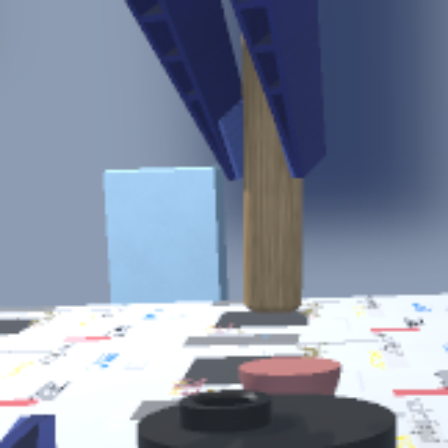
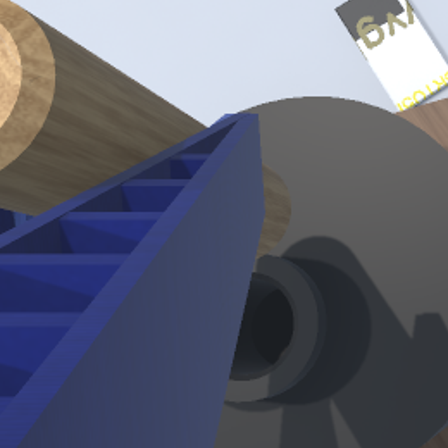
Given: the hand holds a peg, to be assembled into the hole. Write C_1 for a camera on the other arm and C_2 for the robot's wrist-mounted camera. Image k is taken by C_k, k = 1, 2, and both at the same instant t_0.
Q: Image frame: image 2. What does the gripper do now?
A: Move the peg 20.1 mm toward the bottom of the picture and 2.1 mm away from the viewer. Then guide it straight in.
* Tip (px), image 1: (272, 310)
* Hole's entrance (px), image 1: (225, 399)
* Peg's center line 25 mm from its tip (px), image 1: (272, 228)
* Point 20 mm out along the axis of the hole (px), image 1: (222, 333)
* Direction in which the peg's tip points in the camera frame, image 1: [0.00, 0.98, 0.20]
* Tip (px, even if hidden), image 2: (242, 212)
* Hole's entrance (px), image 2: (245, 326)
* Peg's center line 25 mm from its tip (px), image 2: (199, 193)
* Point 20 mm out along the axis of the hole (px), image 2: (211, 325)
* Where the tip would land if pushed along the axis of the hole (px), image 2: (279, 225)
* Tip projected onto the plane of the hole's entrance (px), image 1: (275, 388)
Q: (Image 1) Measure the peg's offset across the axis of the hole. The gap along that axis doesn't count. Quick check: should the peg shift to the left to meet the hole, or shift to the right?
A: It should shift to the left.
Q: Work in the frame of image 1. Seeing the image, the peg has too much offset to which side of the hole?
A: The right
